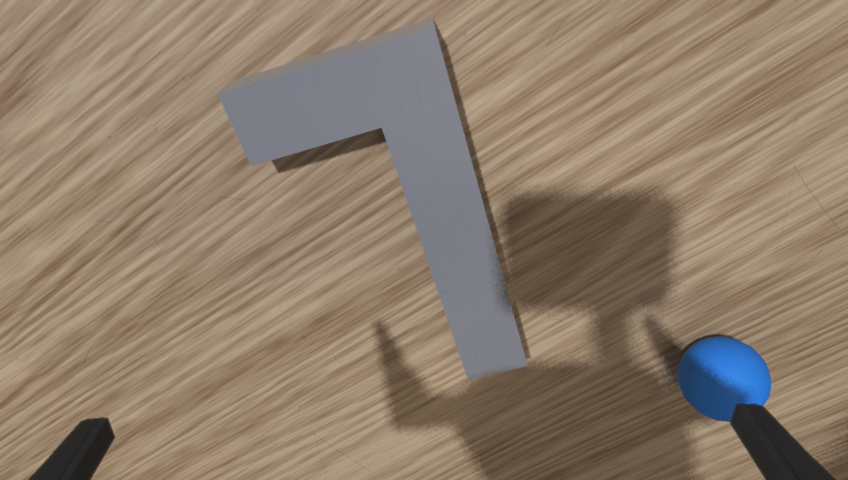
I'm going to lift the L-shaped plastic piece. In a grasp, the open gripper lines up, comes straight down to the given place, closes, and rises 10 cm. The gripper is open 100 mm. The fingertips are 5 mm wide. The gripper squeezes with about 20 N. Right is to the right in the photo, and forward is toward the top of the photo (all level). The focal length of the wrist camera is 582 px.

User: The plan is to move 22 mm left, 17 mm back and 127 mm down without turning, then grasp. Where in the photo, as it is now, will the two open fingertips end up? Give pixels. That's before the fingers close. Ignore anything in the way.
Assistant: [223, 198] and [495, 193]

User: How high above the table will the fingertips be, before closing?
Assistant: 6 mm

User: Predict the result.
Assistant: It's held firmly, and lifts cleanly.
